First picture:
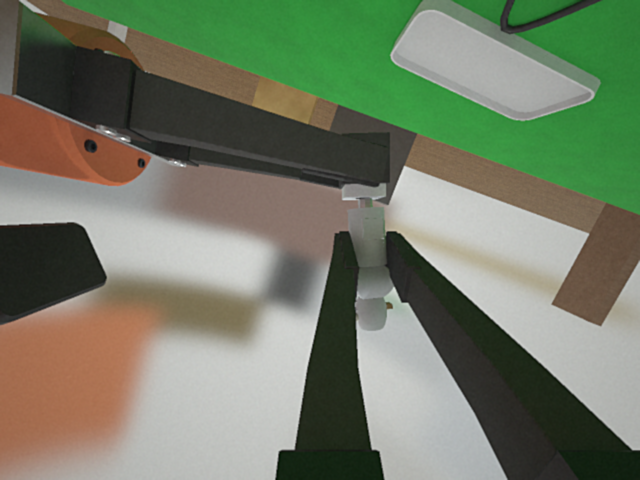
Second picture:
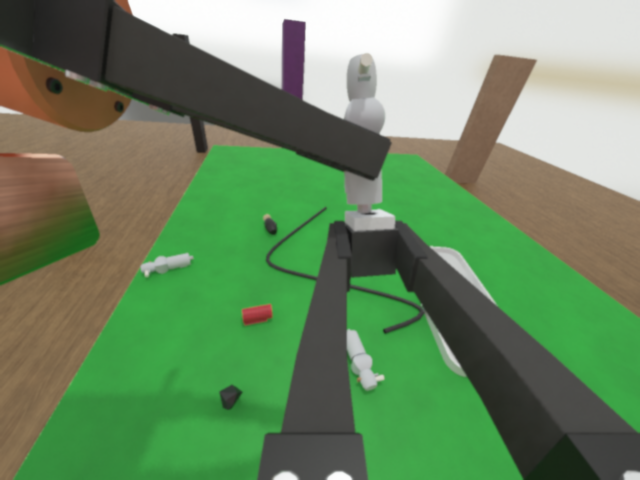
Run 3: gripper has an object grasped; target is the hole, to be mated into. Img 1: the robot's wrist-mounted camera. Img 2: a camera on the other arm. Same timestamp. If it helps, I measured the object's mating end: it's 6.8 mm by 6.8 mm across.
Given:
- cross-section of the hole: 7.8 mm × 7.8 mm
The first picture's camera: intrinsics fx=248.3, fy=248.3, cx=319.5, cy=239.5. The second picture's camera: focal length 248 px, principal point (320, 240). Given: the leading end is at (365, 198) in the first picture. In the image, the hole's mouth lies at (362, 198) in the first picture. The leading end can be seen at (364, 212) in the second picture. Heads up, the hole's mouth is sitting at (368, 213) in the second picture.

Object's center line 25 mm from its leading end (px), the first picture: (367, 247)
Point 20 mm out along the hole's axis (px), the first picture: (362, 236)
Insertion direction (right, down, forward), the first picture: [-0.03, -1.00, -0.09]
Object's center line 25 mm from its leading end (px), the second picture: (363, 160)
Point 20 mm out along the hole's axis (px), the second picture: (369, 172)
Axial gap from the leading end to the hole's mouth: 0.5 mm
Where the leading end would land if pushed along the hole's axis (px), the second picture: (364, 213)
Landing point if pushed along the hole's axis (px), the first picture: (365, 197)

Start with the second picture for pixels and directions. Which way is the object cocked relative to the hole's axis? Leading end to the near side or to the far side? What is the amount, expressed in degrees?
1° to the near side

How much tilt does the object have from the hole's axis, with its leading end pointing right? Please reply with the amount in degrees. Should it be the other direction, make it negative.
+3

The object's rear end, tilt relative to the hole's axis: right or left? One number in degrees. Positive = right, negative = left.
-3
